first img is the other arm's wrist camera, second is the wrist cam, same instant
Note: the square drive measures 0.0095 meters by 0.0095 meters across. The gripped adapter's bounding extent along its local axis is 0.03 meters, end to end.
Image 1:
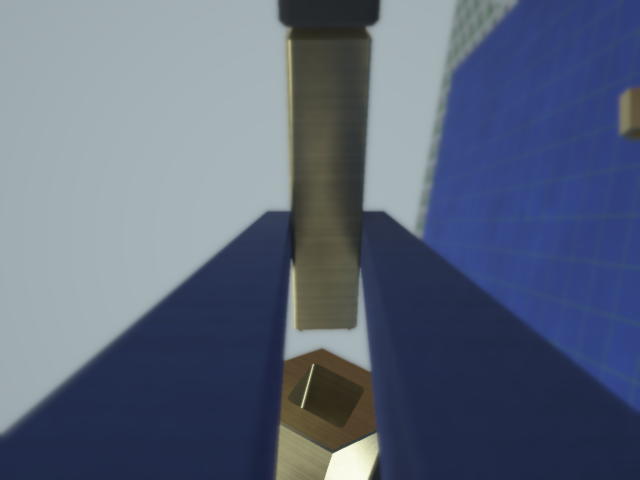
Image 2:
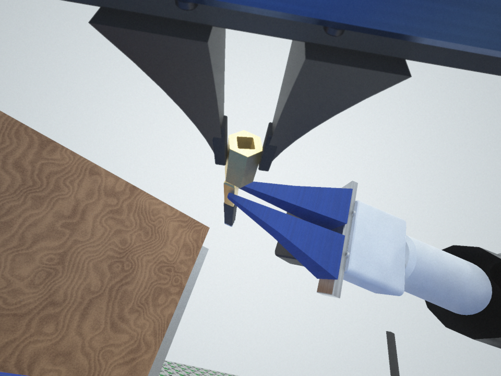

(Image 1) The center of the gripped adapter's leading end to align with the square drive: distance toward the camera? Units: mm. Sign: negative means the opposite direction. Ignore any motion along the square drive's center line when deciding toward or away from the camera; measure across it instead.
-5.1
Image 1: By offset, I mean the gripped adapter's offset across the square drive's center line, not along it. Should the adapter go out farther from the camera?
Yes
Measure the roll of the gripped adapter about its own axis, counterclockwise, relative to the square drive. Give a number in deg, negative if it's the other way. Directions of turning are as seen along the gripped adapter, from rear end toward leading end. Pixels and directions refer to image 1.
28.1
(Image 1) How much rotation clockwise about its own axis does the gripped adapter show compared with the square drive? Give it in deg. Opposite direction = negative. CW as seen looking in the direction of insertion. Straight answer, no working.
-28.1
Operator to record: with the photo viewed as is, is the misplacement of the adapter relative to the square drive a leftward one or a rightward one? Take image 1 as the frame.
Rightward
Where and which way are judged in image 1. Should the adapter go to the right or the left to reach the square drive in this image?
The left
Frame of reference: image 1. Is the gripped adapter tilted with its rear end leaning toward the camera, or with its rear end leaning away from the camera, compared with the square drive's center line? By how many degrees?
toward, 0.8°
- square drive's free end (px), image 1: [324, 315]
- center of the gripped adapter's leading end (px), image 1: [327, 393]
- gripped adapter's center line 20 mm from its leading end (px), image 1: [304, 469]
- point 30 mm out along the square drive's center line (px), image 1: [323, 438]
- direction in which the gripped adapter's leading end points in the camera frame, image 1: [0.19, -0.84, -0.51]
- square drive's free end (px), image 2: [231, 180]
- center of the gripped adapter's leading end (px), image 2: [238, 175]
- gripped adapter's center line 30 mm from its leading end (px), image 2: [245, 143]
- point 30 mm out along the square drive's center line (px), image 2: [232, 158]
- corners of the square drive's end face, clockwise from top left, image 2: [229, 173], [238, 178], [234, 186], [224, 182]
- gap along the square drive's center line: 12.2 mm
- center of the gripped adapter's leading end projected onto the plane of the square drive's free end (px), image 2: [237, 183]
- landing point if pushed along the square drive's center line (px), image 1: [328, 337]
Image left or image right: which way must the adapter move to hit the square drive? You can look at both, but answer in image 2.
Image left
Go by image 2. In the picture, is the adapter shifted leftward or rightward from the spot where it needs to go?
It's shifted rightward.
